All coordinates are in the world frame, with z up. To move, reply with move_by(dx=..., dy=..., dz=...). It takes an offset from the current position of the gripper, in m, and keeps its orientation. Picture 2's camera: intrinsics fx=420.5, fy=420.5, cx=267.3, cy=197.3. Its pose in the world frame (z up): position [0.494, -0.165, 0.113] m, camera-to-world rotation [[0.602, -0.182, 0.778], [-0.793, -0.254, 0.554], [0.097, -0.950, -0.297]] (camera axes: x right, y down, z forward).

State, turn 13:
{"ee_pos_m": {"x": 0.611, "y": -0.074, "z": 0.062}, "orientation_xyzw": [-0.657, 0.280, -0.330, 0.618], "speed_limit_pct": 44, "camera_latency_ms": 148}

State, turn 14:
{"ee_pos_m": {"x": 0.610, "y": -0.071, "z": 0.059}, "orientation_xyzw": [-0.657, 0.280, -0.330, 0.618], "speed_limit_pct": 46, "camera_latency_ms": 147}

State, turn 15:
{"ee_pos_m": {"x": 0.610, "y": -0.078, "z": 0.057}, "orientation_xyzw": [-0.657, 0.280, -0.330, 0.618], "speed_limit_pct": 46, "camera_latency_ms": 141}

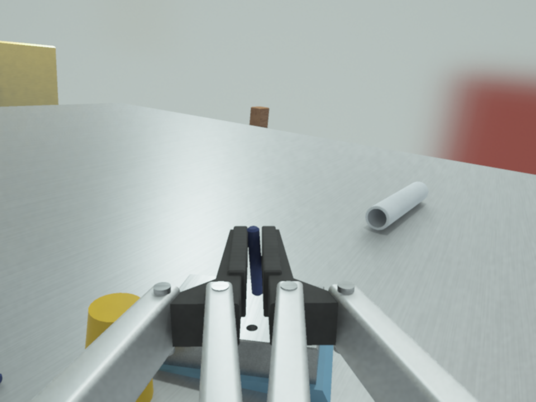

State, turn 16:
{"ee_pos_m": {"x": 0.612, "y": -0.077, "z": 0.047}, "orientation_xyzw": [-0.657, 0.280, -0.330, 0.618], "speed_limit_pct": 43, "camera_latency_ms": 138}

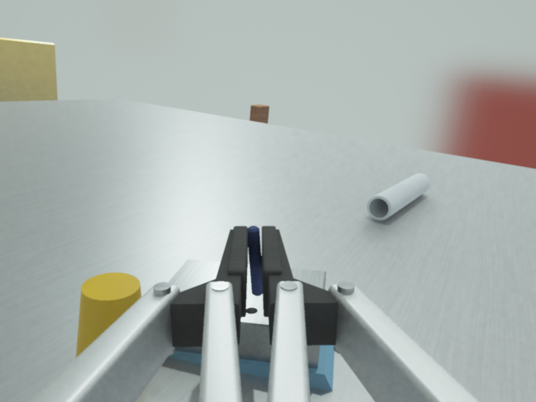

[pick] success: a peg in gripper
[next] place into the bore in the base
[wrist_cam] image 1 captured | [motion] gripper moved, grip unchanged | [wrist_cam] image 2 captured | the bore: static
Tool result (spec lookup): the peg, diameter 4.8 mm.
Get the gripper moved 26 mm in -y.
move_by(dx=0.000, dy=-0.026, dz=0.000)
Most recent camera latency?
138 ms
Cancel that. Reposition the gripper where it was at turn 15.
move_by(dx=-0.002, dy=-0.001, dz=0.010)
